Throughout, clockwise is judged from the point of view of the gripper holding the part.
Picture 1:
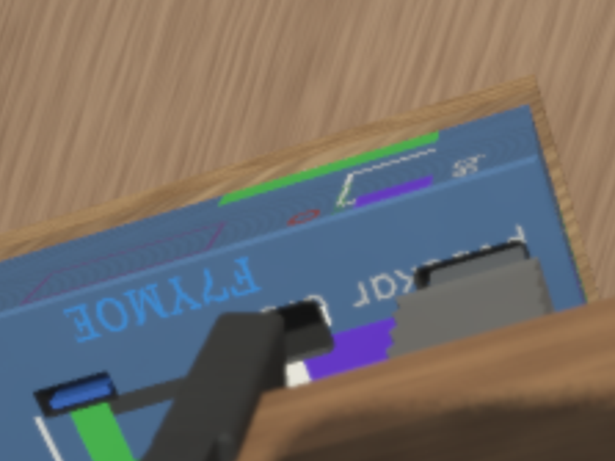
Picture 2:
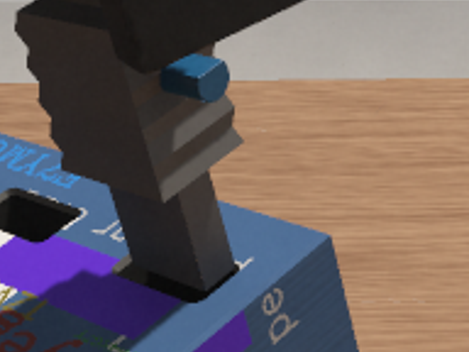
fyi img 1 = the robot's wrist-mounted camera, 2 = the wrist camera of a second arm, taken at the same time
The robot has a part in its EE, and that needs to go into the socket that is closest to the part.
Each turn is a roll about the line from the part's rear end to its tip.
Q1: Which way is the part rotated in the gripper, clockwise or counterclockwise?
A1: counterclockwise
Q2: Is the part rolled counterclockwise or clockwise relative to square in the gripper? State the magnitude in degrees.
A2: counterclockwise, 17 degrees
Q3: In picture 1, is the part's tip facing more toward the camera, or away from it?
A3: away
